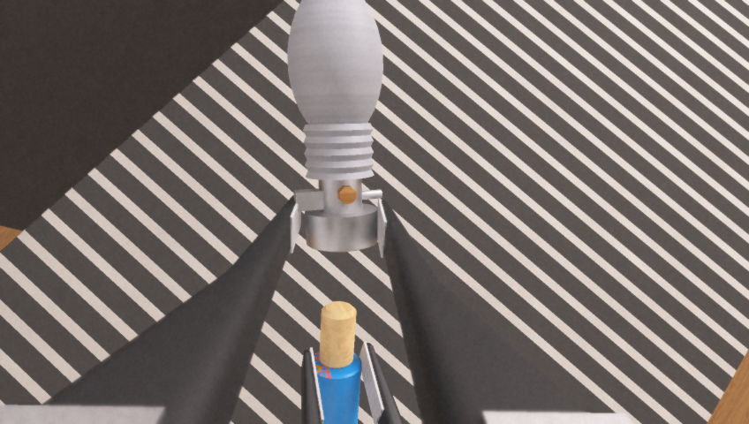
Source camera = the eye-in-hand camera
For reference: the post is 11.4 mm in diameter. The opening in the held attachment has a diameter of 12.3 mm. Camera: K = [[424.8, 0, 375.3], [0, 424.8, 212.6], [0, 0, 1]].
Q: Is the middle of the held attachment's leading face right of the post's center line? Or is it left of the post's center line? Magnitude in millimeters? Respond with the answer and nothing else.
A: 0 mm
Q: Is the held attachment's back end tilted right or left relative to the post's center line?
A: Left
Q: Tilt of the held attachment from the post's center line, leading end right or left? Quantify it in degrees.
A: 5° right
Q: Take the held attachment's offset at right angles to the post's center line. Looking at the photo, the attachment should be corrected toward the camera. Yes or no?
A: Yes
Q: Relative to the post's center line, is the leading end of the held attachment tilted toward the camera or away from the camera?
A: Toward
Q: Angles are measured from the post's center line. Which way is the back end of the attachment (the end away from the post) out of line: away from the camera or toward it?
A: Away from the camera
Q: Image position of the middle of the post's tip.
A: [339, 307]
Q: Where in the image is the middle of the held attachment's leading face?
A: [342, 241]
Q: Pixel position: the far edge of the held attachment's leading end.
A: [343, 232]
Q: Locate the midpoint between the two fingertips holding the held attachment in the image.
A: [339, 212]
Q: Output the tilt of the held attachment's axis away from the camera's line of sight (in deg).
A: 74
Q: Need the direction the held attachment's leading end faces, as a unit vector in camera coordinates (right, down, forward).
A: [0.02, 0.98, 0.21]
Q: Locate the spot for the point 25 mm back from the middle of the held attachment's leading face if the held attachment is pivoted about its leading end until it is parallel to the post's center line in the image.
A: [346, 163]
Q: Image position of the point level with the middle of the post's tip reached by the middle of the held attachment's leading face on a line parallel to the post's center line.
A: [338, 302]
